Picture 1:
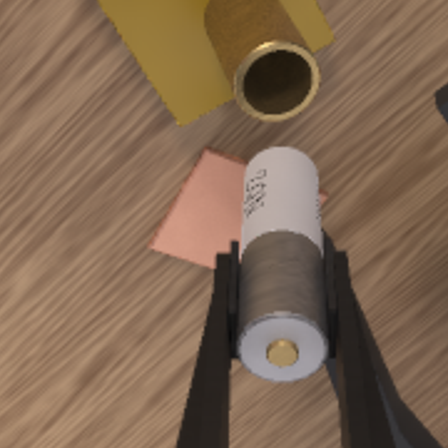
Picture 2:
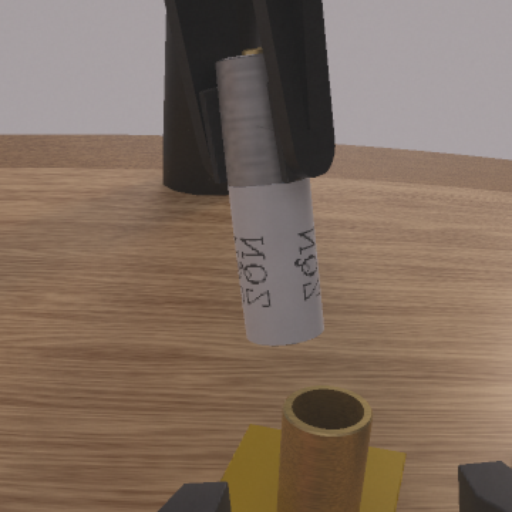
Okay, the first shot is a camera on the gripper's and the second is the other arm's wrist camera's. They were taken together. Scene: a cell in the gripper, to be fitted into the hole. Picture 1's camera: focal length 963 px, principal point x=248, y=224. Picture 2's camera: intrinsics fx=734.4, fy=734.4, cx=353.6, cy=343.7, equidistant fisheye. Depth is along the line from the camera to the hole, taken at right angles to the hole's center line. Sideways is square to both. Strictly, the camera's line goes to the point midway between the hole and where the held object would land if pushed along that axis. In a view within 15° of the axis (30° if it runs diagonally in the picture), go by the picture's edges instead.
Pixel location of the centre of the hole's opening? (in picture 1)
x=277, y=83
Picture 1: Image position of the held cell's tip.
x=281, y=177
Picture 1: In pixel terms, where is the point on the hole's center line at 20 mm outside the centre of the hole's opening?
x=303, y=131
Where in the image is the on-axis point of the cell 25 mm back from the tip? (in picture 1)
x=281, y=253
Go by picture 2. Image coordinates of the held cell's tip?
x=285, y=334
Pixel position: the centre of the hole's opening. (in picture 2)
x=328, y=408
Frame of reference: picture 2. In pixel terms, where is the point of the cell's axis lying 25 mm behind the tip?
x=270, y=198
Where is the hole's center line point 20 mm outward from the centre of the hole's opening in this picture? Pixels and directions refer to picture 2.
x=337, y=320
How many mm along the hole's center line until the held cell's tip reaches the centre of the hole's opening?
19.3 mm
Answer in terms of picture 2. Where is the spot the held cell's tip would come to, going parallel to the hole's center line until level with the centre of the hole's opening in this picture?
x=280, y=420
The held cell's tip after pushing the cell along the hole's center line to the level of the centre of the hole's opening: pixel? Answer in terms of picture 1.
x=259, y=128
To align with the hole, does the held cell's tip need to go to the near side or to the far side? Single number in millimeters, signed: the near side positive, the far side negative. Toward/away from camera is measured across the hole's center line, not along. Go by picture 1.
7.9
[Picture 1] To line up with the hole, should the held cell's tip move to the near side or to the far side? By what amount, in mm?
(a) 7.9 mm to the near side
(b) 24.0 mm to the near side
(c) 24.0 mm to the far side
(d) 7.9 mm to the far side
a
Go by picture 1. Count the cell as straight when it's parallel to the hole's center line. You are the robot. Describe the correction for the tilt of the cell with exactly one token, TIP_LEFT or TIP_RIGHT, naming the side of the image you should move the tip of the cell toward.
TIP_LEFT
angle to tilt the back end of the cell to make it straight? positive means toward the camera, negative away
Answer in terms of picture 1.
-7°
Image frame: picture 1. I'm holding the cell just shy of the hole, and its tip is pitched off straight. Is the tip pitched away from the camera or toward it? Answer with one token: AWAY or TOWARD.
AWAY
